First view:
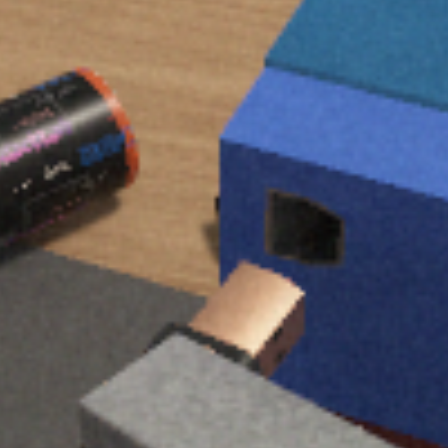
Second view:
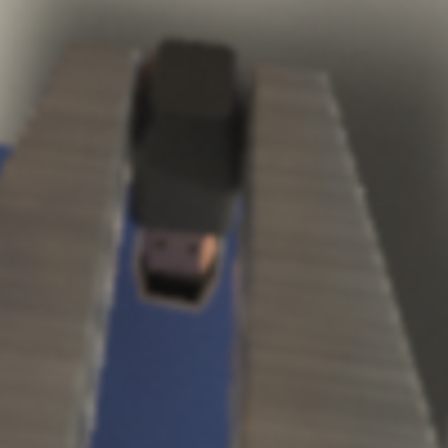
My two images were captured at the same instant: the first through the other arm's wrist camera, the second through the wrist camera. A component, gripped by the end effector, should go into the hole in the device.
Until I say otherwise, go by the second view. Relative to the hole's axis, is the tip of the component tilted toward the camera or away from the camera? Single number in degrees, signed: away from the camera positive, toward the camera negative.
-8
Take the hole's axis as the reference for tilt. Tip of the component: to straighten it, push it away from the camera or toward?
Away
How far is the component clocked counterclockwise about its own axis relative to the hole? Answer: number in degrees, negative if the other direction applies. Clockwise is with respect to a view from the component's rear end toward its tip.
3
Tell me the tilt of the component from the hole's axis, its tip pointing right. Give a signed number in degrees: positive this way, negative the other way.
2
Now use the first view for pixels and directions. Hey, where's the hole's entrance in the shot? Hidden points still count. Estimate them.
(304, 230)
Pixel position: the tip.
(275, 298)
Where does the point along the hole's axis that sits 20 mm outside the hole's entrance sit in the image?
(234, 353)
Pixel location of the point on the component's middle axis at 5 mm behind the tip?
(251, 328)
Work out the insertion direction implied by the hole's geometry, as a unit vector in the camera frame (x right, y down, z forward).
[0.44, -0.56, 0.70]
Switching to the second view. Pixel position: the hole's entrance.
(176, 265)
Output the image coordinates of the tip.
(177, 240)
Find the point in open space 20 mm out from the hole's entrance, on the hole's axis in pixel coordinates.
(186, 202)
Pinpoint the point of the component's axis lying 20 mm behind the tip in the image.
(187, 142)
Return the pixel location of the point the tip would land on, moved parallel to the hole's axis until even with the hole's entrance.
(173, 272)
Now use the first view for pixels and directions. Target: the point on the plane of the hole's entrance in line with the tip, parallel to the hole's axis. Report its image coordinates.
(311, 235)
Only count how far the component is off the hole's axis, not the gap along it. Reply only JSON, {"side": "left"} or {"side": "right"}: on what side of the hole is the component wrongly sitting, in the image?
{"side": "right"}
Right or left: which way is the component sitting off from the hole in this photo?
right
